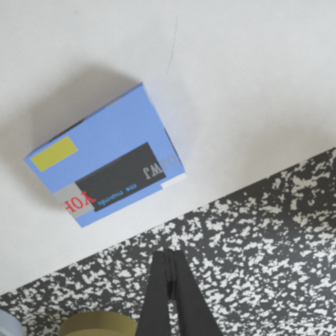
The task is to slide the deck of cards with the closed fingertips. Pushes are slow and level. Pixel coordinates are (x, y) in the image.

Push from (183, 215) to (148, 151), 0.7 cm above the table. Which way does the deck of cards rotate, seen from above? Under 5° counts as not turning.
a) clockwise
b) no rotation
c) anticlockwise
c
